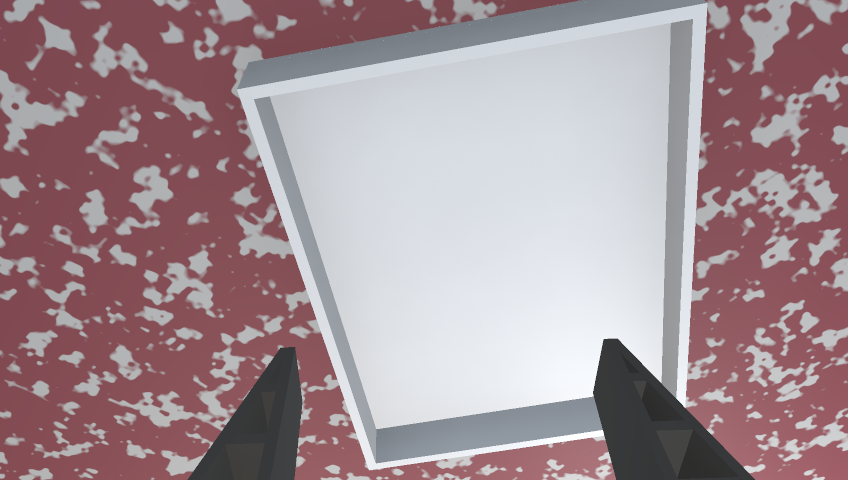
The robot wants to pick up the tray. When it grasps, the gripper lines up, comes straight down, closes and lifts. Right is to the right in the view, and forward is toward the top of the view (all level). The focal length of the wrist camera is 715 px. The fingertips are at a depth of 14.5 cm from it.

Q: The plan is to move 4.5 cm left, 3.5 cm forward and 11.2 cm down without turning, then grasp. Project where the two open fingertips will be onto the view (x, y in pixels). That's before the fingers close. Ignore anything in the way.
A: (173, 26) and (376, 24)

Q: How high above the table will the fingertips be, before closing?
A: 1.2 cm

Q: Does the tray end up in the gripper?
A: No.
